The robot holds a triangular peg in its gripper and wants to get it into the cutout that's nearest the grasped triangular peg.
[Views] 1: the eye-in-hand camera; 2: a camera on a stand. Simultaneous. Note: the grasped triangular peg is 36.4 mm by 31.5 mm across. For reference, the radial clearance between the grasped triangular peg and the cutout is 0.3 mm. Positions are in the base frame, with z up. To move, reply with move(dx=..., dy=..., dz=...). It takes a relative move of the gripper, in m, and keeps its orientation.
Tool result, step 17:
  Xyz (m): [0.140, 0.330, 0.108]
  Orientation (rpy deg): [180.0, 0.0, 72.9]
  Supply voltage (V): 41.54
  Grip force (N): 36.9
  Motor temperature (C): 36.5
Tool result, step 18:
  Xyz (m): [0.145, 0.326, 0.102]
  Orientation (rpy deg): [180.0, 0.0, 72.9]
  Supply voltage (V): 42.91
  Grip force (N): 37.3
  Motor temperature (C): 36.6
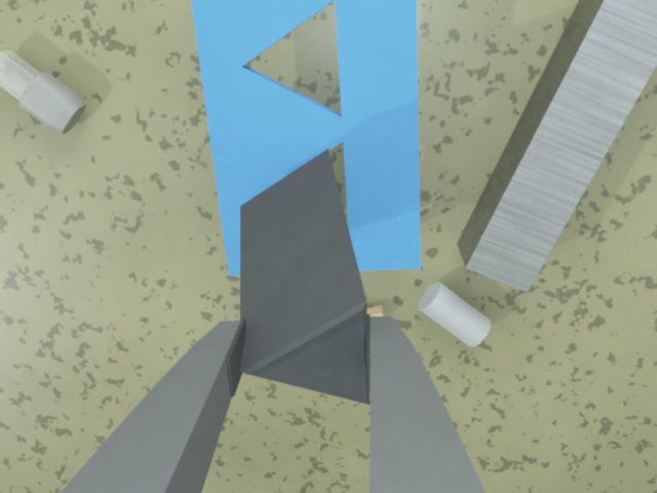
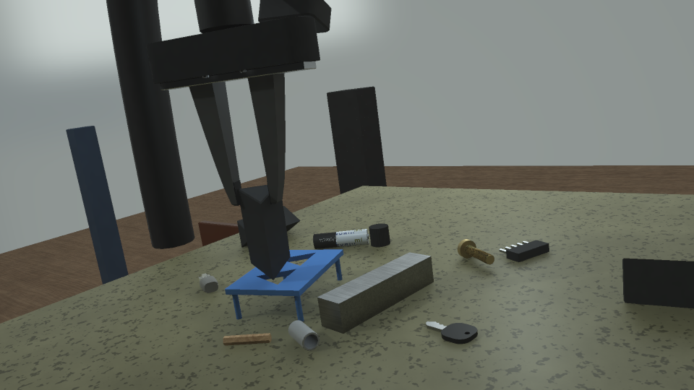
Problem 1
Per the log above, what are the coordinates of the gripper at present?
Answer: [0.145, 0.326, 0.102]
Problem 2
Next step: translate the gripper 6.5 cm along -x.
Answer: move(dx=-0.065, dy=0.000, dz=0.000)
